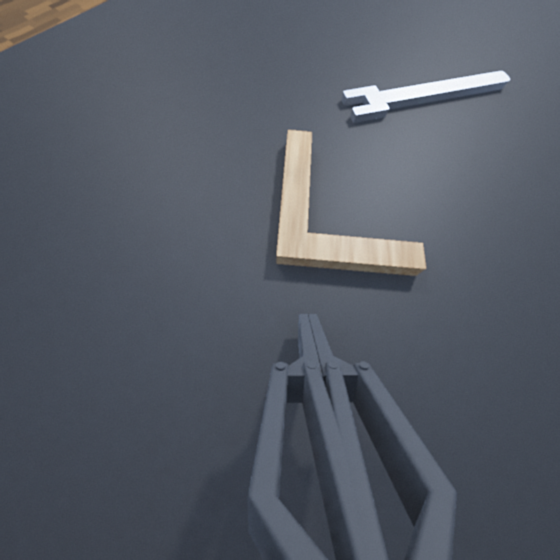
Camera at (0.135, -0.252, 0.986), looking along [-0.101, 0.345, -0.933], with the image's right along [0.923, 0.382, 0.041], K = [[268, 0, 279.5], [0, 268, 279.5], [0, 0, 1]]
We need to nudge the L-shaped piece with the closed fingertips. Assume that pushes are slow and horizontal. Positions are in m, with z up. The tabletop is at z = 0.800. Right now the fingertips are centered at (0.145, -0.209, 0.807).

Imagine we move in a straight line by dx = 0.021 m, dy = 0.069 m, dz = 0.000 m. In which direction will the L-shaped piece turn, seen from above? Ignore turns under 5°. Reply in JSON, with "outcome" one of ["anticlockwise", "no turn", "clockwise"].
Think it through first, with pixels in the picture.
The push goes from (307, 325) to (364, 252).
In the picture, it goes mostly up.
The center of mass is at (321, 217).
The push's line passes right of the center of mass.
Pushing up, right of the center of mass, turns it counterclockwise.
Answer: {"outcome": "anticlockwise"}
